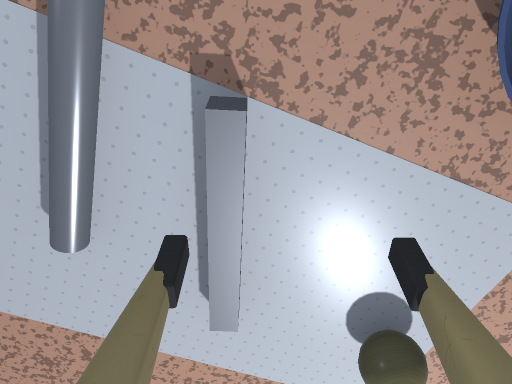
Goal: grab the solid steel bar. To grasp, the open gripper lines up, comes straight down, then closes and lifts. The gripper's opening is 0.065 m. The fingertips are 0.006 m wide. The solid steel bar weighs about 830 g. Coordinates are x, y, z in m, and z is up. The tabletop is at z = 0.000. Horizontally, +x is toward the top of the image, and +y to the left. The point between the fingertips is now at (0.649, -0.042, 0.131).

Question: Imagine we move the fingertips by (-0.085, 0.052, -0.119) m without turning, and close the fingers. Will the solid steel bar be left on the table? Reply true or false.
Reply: false
